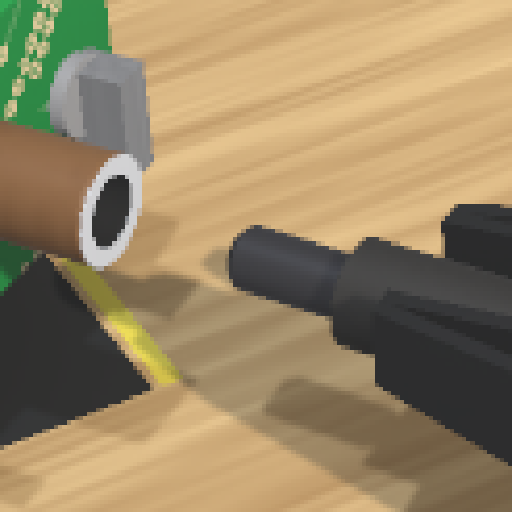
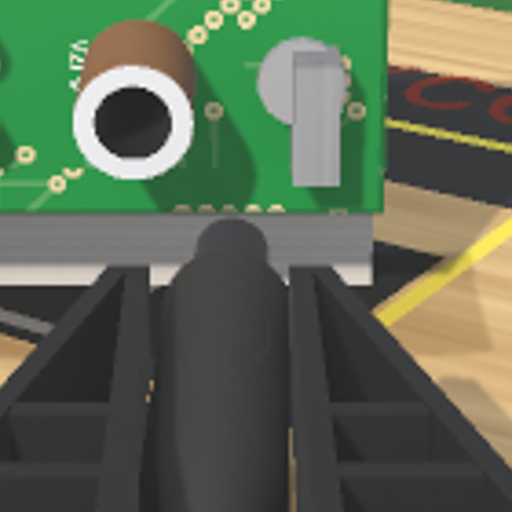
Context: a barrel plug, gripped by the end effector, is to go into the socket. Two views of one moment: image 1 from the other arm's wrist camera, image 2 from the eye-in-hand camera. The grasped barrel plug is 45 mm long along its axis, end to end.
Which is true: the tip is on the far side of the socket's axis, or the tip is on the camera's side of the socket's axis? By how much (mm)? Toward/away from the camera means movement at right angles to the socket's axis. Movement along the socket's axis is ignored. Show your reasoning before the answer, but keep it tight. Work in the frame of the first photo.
The first photo: tip at [239, 254], socket at [111, 211]
The second photo: tip at [232, 247], socket at [133, 123]
Let g be the gap along the axis, d the offset away from the first photo's camera, and s the offset downward in the first photo
s ≈ 0.5 mm
In the first photo it looks 10.9 mm out along the axis: 0.88 g + 0.47 d = 10.9
In the second photo it looks 8.4 mm across the axis (right is positive): 0.82 d - 0.58 s = 8.4
Solving: g = 6.7 mm, d = 10.6 mm
Final answer: Far side, 10.6 mm
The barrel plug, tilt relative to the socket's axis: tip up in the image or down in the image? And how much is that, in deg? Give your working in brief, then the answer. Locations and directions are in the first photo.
Tip at [239, 254]
10 mm back along its center line: [347, 288]
If it were straight, that would be at [349, 286]
The difference has a component of 2.9 px down in the image
At about 12.65 px/mm, that's 2.9 / 12.65 = 0.2 mm
Its back end leans asin(0.2 / 10) = 1° that way, so its tip points up in the image
Final answer: Up, 1 degree
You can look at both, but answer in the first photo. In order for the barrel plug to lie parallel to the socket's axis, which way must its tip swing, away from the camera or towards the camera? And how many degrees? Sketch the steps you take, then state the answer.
If it were straight, the barrel plug would be seen about 65° from end-on
It's seen about 63° from end-on
Its back end leans 65 - 63 = 2° towards the camera, so its tip points away from the camera
Final answer: Towards, 2 degrees
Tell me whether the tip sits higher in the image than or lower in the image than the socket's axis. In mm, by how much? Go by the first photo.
Lower, 0.5 mm
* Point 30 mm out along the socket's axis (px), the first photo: [459, 310]
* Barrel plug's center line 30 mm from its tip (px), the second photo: [217, 439]
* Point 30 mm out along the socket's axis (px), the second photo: [114, 283]
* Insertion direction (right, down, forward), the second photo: [0.00, -0.32, 0.95]
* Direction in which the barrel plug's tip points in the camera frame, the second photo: [0.04, -0.31, 0.95]
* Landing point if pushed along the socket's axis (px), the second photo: [231, 214]
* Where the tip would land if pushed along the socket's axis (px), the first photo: [168, 234]
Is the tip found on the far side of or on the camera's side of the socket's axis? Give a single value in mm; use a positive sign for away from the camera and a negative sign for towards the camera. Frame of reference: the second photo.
7.1
